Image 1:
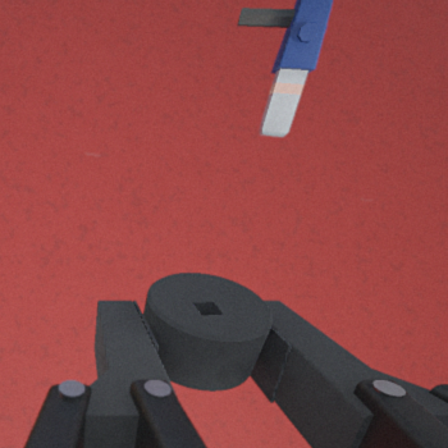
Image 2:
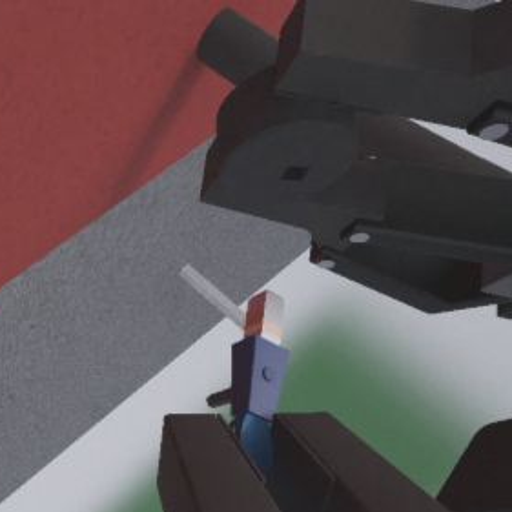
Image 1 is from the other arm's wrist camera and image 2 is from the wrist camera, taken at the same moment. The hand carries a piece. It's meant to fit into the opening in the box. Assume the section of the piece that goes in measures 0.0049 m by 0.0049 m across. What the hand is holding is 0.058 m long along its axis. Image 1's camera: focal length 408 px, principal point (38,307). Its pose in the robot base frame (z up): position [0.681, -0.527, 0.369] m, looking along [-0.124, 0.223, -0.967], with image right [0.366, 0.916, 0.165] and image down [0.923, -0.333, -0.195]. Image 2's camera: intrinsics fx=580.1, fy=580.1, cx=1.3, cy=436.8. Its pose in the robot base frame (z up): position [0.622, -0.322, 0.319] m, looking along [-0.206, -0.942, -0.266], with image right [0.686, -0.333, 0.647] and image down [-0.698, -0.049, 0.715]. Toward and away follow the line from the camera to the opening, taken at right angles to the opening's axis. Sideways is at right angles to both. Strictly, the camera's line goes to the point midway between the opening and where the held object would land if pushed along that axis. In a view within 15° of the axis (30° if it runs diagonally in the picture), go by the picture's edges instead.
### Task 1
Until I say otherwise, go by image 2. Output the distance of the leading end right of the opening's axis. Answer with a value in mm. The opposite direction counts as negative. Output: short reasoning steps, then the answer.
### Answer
Leading end at (266,297), opening at (294,174)
Gap along the axis ≈ 35.8 mm
Pushed straight in, it lands at (260,144)
Its miss has a component of 33.5 px left
Scale that way ≈ 5.03 px/mm
Offset = 33.5 / 5.03 = 6.7 mm
=> -6.7
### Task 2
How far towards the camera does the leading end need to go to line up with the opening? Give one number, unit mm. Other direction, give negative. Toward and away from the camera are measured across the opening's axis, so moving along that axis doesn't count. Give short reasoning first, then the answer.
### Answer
Image 2: leading end at (266,297), opening at (294,174)
Image 1: leading end at (271,135), opening at (207,308)
Let g be the gap along the axis, d the offset away from image 2's camera, and s the offset to the right in image 2
s ≈ -6.7 mm
In image 2 it looks 22.2 mm out along the axis: 0.83 g + 0.55 d + 0.01 s = 22.2
In image 1 it looks 38.4 mm out along the axis: 0.85 g - 0.44 d - 0.29 s = 38.4
Solving: g = 35.8 mm, d = -13.6 mm
=> -13.6
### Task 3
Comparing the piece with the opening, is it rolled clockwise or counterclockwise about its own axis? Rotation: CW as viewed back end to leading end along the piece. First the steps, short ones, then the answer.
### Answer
Across its leading end, its midline runs from (259,293) to (273,300)
Matched to the opening, that would run from (256,295) to (276,298)
So it's rolled about 26° clockwise
=> Clockwise
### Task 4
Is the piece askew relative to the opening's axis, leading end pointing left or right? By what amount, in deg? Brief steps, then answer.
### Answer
Leading end at (266,297)
30 mm back along its center line: (250,432)
If it were straight, that would be at (272,439)
The difference has a component of 20.4 px left
At about 5.67 px/mm, that's 20.4 / 5.67 = 3.6 mm
Its back end leans asin(3.6 / 30) = 7° that way, so its leading end points right
=> 7° right
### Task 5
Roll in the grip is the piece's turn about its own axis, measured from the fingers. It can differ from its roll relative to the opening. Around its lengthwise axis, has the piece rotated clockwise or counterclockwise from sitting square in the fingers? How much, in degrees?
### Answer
27° clockwise
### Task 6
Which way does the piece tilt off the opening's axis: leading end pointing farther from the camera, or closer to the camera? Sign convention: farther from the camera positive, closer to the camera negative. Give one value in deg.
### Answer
10
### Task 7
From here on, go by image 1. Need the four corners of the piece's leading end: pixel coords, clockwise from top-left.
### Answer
(260,134), (262,134), (283,136), (280,136)
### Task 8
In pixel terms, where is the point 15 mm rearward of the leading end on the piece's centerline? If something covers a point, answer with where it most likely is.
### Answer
(297,52)
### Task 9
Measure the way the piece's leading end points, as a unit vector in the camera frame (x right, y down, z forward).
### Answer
[-0.10, 0.91, 0.41]
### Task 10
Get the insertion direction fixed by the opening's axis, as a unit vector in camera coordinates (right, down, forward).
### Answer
[-0.02, 0.82, 0.58]
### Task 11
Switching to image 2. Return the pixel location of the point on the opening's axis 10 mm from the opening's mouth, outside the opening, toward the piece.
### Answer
(296,212)
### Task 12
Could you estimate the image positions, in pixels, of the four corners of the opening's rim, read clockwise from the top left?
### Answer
(288,166), (311,167), (300,181), (278,180)
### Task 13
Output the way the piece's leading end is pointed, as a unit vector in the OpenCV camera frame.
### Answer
[0.23, -0.93, 0.29]
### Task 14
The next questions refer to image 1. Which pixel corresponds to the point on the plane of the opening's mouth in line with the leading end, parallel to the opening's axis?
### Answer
(224,280)
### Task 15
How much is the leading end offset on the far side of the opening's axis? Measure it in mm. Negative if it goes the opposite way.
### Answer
15.1
